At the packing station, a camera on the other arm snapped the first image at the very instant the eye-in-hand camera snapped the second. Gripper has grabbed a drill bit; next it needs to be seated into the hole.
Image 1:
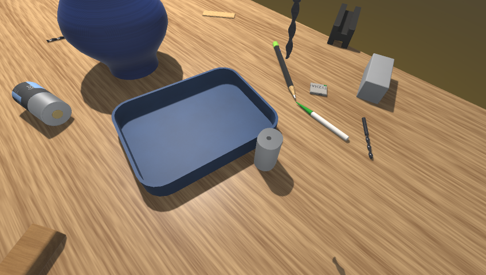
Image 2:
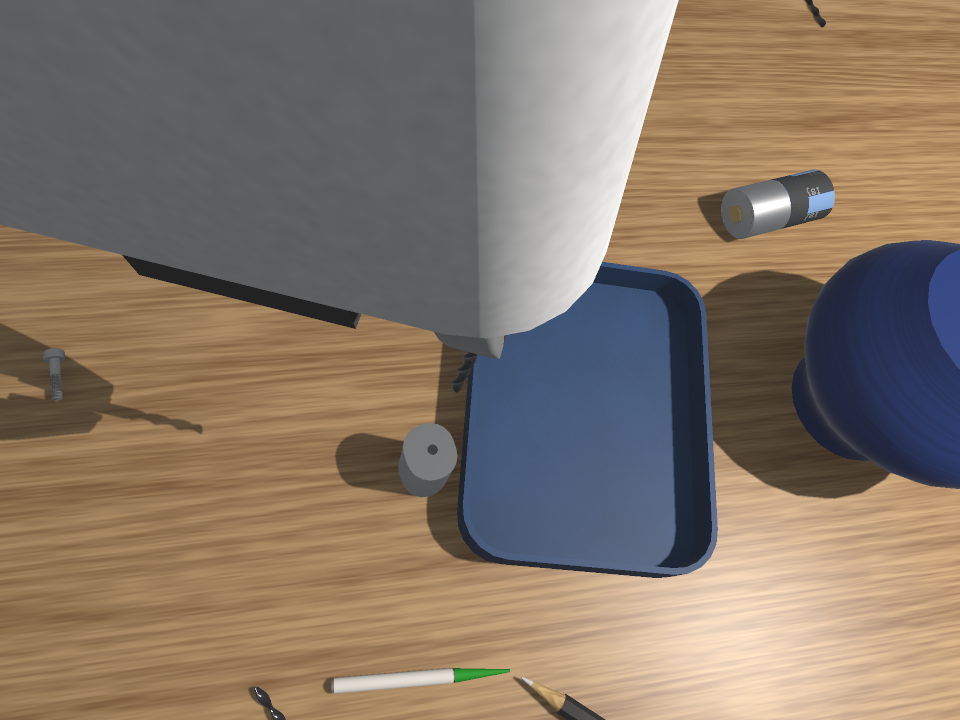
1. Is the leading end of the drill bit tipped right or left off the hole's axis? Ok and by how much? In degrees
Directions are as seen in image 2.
2 degrees left
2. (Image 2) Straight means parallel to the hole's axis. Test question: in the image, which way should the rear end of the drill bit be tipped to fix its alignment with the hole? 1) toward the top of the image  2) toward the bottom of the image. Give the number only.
2
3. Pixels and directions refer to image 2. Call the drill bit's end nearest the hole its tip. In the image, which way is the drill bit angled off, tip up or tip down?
Tip down
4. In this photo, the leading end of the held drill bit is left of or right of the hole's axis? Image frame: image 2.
left
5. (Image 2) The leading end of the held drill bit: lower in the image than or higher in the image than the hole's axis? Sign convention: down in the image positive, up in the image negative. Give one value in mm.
0.1
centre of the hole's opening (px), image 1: [268, 138]
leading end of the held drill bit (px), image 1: [287, 57]
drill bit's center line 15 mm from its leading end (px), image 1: [291, 30]
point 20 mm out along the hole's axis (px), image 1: [272, 122]
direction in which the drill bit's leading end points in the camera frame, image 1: [0.01, 0.62, 0.79]
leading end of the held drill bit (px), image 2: [455, 386]
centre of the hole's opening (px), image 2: [432, 449]
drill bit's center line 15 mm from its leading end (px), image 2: [464, 367]
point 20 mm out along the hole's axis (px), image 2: [437, 436]
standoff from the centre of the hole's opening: 75.2 mm
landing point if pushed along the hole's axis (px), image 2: [430, 449]
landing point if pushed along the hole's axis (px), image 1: [269, 138]
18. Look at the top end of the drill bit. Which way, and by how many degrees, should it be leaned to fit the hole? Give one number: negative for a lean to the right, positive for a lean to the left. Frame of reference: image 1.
-3°
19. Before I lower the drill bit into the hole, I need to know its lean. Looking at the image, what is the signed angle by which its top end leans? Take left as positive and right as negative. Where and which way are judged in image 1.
3°
